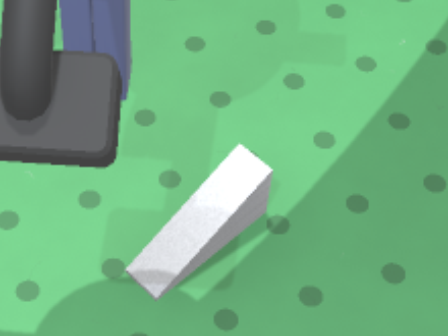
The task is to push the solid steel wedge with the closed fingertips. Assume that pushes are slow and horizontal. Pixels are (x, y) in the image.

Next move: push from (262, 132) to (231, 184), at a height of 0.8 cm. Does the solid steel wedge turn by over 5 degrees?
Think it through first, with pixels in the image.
In the image, it goes mostly down.
The center of mass is at (213, 215). Projected to the push's height, it's at (213, 220).
The push's line passes through the center of mass.
Pushing down, through the center of mass, slides it with almost no turn.
Answer: No.
